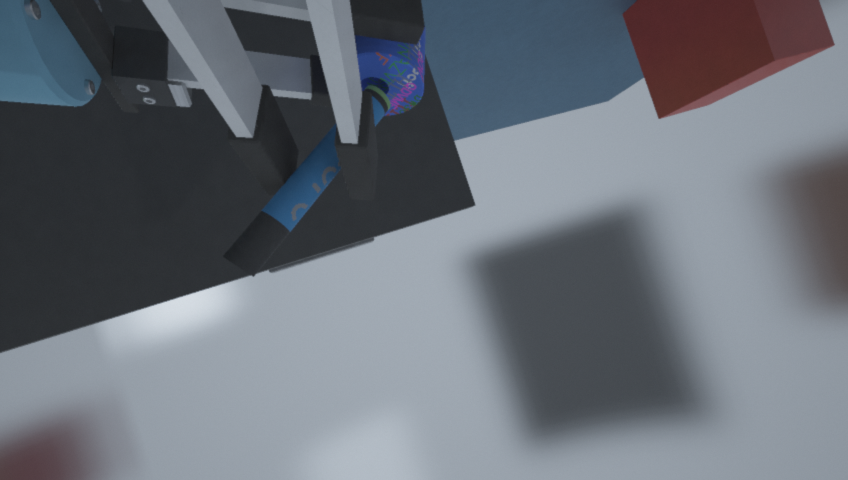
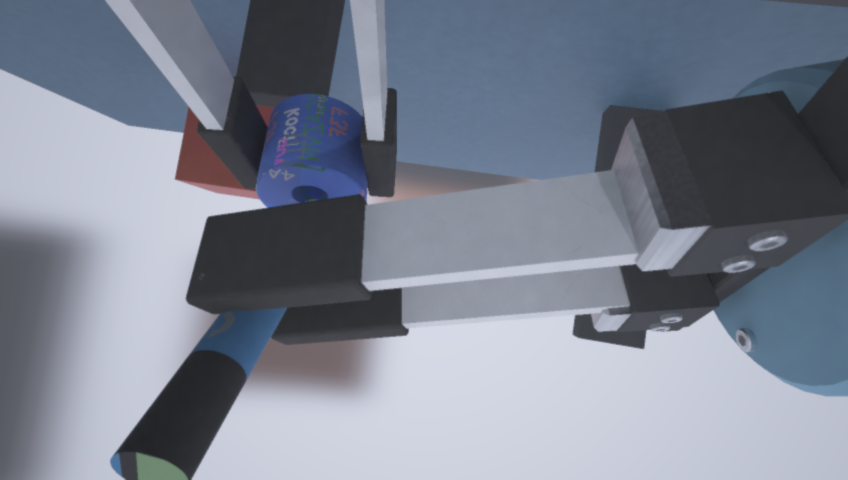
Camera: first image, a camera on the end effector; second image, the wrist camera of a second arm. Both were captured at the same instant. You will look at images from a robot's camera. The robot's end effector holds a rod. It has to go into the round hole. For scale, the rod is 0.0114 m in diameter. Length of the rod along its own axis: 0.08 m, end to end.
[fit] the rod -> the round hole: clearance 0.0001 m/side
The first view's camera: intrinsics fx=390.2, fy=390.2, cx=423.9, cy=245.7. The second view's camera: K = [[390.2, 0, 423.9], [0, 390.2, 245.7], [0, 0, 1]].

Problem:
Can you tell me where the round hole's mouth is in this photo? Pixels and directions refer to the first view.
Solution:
(374, 87)
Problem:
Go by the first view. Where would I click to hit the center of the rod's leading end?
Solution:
(378, 97)
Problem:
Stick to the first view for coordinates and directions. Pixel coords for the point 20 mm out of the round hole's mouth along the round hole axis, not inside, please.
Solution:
(370, 131)
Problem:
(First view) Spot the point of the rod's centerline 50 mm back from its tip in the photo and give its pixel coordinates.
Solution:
(296, 196)
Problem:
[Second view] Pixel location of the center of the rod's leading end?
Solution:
(317, 215)
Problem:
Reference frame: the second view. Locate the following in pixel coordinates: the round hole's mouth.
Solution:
(310, 196)
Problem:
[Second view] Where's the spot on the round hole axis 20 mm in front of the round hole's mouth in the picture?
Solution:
(302, 251)
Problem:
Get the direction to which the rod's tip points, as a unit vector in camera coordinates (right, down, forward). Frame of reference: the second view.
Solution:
[0.08, -0.54, 0.83]
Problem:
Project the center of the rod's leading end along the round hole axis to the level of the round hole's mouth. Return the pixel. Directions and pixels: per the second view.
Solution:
(319, 198)
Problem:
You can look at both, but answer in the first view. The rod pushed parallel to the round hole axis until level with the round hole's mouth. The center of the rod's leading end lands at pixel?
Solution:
(379, 84)
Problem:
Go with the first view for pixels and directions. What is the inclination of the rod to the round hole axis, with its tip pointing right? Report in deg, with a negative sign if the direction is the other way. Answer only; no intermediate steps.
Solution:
30
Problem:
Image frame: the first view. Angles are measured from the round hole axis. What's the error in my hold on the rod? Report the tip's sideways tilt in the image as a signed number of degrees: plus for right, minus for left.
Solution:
30°
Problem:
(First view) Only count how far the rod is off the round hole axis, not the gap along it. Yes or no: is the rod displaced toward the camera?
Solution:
Yes
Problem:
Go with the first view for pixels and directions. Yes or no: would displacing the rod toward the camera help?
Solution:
No
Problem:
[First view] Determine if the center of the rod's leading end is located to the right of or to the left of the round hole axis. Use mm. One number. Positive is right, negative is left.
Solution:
1.9
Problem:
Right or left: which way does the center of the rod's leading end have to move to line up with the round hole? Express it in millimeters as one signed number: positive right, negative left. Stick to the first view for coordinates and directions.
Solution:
-1.9
